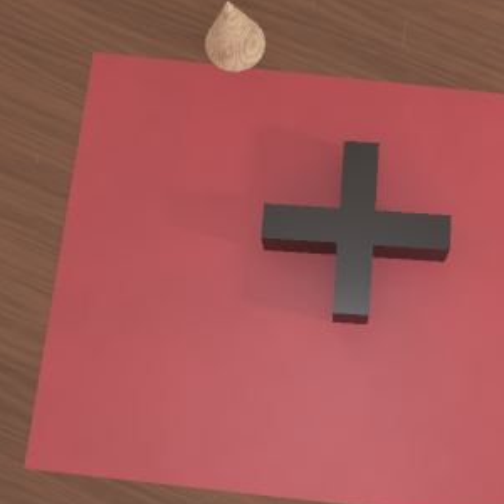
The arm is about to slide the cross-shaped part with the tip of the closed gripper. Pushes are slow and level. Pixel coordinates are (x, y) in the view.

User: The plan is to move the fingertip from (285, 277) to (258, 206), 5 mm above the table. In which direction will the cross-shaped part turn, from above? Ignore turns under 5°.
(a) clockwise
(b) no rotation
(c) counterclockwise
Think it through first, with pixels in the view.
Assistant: In the view, it goes mostly up.
The center of mass is at (355, 233).
The push's line passes left of the center of mass.
Pushing up, left of the center of mass, turns it clockwise.
Answer: a
